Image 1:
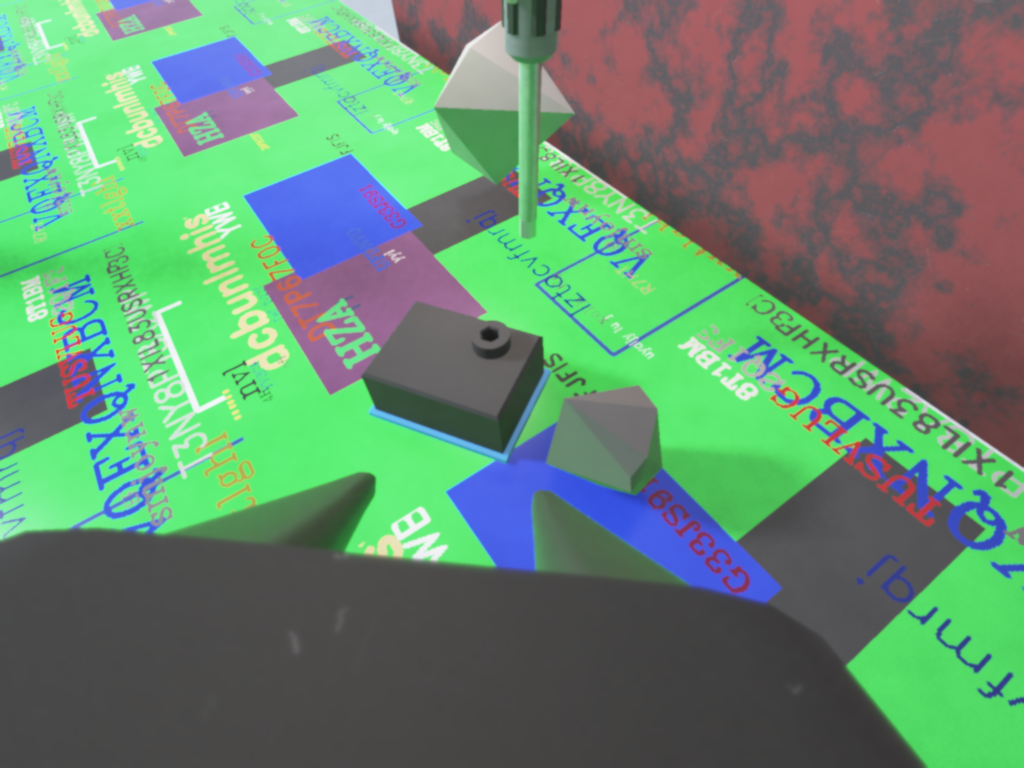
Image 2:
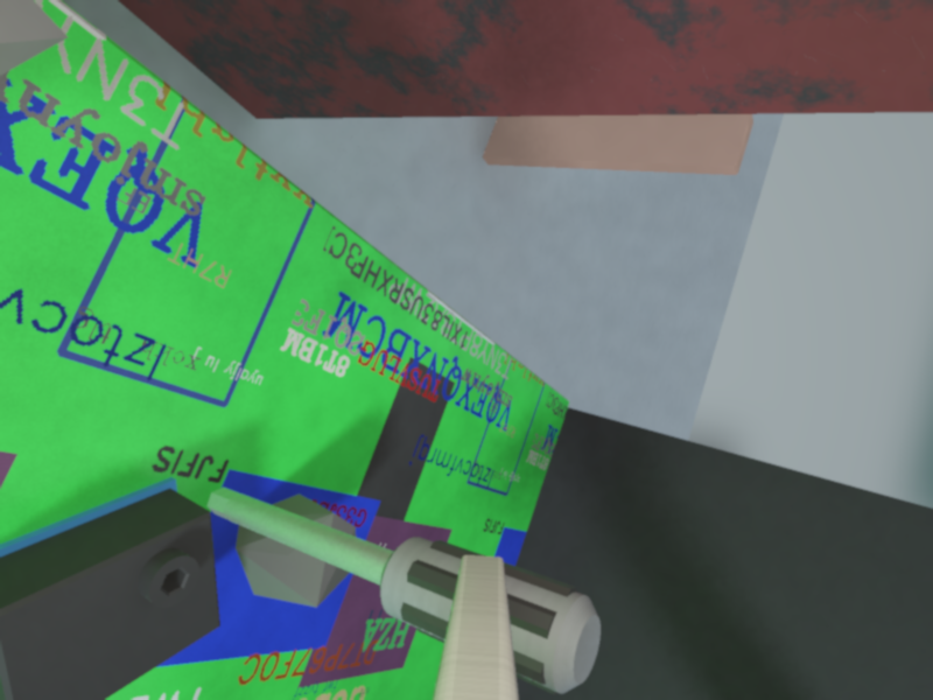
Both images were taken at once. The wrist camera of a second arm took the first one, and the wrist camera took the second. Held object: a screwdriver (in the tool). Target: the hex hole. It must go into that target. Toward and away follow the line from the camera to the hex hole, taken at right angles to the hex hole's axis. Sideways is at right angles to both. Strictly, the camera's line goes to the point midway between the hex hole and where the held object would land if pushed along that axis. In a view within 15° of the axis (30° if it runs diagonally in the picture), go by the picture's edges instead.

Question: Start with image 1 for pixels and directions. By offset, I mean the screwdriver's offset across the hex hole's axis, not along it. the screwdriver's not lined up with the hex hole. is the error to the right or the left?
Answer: to the right
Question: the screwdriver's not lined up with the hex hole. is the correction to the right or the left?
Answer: to the left
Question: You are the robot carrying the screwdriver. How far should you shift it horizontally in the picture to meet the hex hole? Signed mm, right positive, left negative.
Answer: -22 mm
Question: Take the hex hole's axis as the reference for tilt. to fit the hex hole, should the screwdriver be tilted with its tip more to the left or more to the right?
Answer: right
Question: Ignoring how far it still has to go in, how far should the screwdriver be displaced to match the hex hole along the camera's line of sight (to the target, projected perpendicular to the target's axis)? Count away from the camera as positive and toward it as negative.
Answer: -37 mm
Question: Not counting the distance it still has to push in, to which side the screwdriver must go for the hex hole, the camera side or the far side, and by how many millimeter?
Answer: To the camera side, 37 mm.
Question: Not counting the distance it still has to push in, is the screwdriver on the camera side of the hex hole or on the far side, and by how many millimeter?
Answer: On the far side, 37 mm.
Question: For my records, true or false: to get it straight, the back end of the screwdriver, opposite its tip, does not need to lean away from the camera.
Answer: True
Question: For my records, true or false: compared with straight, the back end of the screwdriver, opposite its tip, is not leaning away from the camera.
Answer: False
